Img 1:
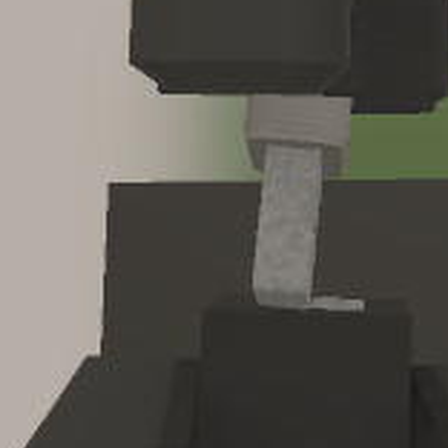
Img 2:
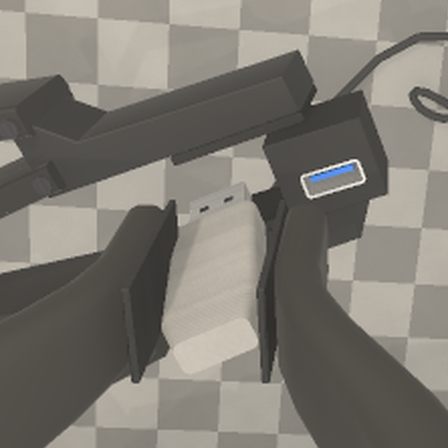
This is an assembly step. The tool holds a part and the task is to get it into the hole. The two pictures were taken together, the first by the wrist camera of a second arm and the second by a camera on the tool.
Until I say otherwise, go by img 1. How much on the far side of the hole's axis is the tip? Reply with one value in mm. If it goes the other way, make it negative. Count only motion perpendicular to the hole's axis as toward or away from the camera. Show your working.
Img 1: tip at [281, 300], hole at [332, 303]
Img 2: tip at [221, 199], hole at [333, 179]
Let g be the gap along the axis, d the offset away from img 1's camera, and s the offset to the right in img 1
s ≈ -4.6 mm
In img 1 it looks 0.1 mm out along the axis: 1.0 g + 0.07 d = 0.1
In img 2 it looks -22.9 mm across the axis (right is positive): 0.88 d + 0.48 s = -22.9
Solving: g = 1.7 mm, d = -23.5 mm
Answer: -23.5
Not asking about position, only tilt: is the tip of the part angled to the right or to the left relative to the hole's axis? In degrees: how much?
Left, 4°
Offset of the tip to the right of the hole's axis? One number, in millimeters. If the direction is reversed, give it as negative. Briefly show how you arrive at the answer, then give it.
Tip at [281, 300], hole at [332, 303]
Gap along the axis ≈ 1.9 mm
Pushed straight in, it lands at [280, 322]
Its miss has a component of 50.9 px to the left
Scale that way ≈ 11.06 px/mm
Offset = 50.9 / 11.06 = 4.6 mm
Answer: -4.6
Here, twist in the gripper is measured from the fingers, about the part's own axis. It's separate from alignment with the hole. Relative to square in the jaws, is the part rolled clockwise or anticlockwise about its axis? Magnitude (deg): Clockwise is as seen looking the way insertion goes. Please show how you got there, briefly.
Across its tip, its midline runs from [254, 297] to [308, 302]
Square in the fingers, that would run from [256, 298] to [306, 301]
So it's rolled about 19° anticlockwise
Answer: Anticlockwise, 19°
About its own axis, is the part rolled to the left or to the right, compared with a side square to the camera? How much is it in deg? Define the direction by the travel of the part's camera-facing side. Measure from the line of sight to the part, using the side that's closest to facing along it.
Left, 2°
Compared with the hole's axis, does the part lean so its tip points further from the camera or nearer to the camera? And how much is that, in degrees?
Nearer, 10°
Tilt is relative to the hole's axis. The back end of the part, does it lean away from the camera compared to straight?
Yes
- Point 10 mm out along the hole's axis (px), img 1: [335, 202]
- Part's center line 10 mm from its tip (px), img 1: [293, 182]
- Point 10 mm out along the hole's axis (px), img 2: [329, 202]
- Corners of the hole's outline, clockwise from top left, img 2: [302, 177], [356, 161], [363, 180], [310, 196]
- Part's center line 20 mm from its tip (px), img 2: [219, 251]
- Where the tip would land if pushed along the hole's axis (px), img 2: [223, 195]
